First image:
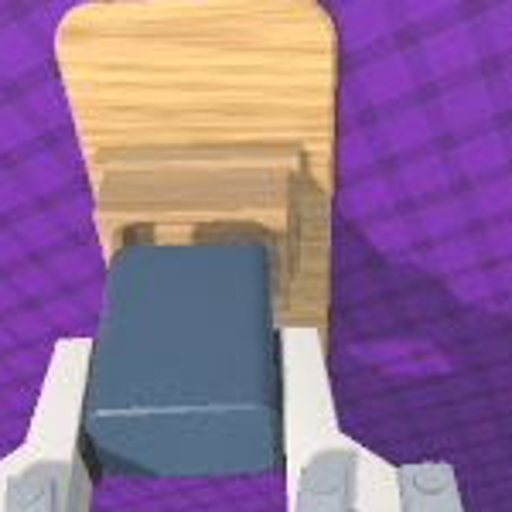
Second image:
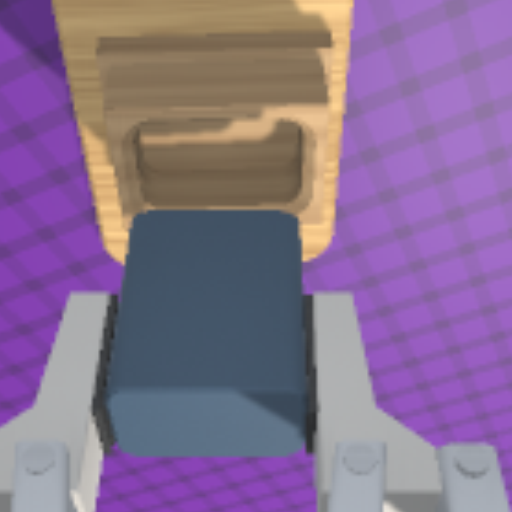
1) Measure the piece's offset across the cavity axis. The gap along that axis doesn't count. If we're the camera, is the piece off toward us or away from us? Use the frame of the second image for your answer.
away from us

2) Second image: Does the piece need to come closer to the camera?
Yes.

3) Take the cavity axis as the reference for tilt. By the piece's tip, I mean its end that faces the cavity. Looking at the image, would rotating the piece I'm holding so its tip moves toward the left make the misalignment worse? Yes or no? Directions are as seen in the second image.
No

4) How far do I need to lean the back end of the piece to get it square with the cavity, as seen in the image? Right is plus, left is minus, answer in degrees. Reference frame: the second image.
3.1°
